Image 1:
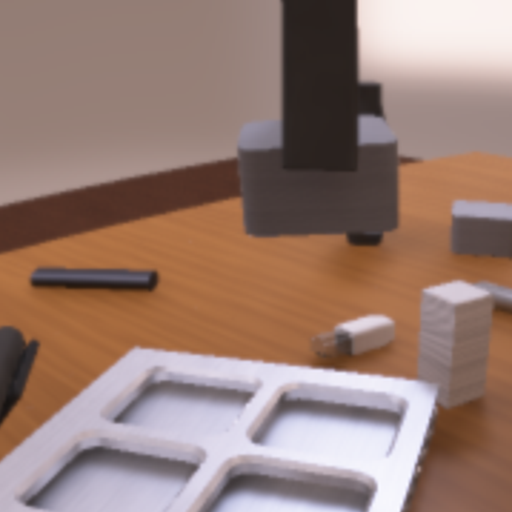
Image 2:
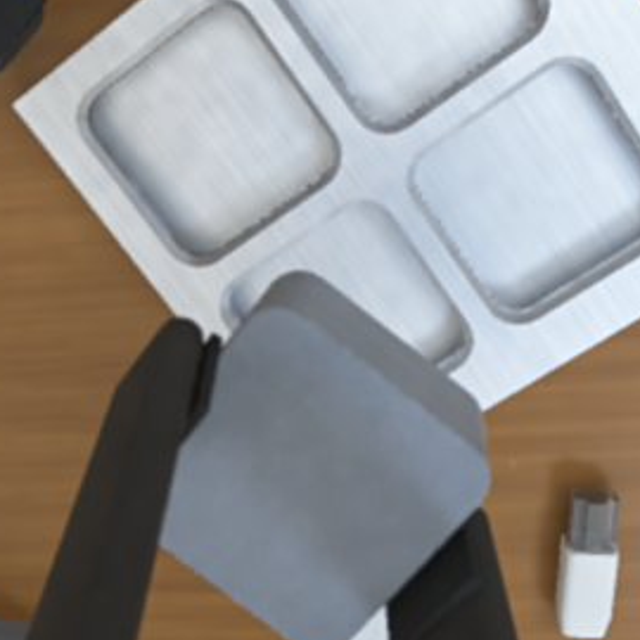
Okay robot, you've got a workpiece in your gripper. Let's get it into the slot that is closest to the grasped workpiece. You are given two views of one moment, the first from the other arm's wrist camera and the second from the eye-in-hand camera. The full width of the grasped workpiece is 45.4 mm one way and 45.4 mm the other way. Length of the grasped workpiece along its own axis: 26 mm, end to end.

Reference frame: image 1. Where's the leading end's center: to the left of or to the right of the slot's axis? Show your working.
Leading end at [319, 212], slot at [330, 418]
Gap along the axis ≈ 73.3 mm
Pushed straight in, it lands at [319, 422]
Its miss has a component of 10.5 px to the left
Scale that way ≈ 2.88 px/mm
Offset = 10.5 / 2.88 = 3.6 mm
Final answer: Left

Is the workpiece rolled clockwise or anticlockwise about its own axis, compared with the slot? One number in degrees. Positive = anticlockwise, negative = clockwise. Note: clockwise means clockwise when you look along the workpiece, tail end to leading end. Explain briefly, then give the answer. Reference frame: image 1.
Across its leading end, its midline runs from [246, 215] to [392, 209]
Matched to the slot, that would run from [250, 209] to [392, 215]
So it's rolled about 17° anticlockwise
Final answer: 17

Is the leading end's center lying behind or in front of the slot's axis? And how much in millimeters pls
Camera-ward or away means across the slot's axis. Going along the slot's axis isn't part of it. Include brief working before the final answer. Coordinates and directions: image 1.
Image 1: leading end at [319, 212], slot at [330, 418]
Image 2: leading end at [317, 429], slot at [345, 324]
Let g be the gap along the axis, d the offset away from image 1's camera, and s the offset to the right in image 1
s ≈ -3.7 mm
In image 1 it looks 63.1 mm out along the axis: 0.88 g + 0.47 d = 63.1
In image 2 it looks -1.0 mm across the axis (right is positive): 0.87 d - 0.49 s = -1.0
Solving: g = 73.4 mm, d = -3.2 mm
Final answer: 3.2 mm in front
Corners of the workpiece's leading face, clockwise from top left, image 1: [249, 196], [383, 190], [402, 232], [243, 238]
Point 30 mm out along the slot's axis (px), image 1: [331, 337]
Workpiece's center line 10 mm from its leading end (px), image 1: [318, 181]
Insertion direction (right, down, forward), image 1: [0.08, 0.90, 0.43]
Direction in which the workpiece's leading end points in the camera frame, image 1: [0.12, 0.87, 0.47]
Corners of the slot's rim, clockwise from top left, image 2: [215, 301], [368, 195], [476, 348], [324, 442]
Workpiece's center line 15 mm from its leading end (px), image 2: [307, 462]
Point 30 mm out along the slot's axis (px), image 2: [336, 368]
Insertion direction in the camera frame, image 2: [0.10, -0.35, 0.93]
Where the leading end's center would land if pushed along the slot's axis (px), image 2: [345, 305]

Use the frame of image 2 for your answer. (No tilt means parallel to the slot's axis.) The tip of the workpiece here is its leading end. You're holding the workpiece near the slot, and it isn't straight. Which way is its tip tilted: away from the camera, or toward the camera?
away

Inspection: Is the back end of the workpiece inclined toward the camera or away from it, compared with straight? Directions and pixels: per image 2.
The back end is inclined 3° toward the camera.
